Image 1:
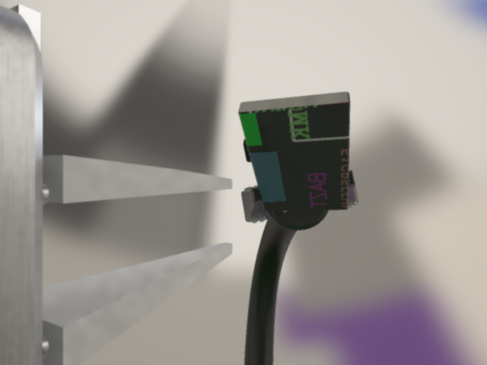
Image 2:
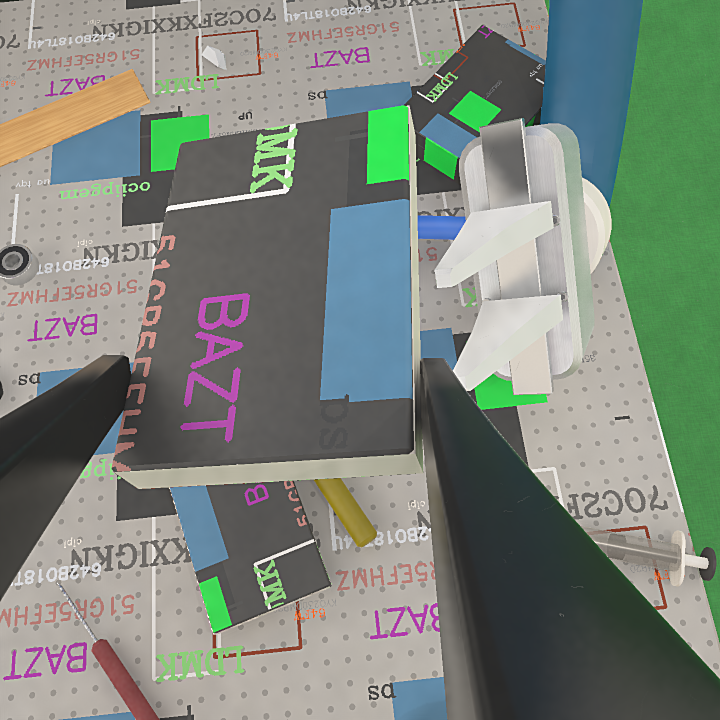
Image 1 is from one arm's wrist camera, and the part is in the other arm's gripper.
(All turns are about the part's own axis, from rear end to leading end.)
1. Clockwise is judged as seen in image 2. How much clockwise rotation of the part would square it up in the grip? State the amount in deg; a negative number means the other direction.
11
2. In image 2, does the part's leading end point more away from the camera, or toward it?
away
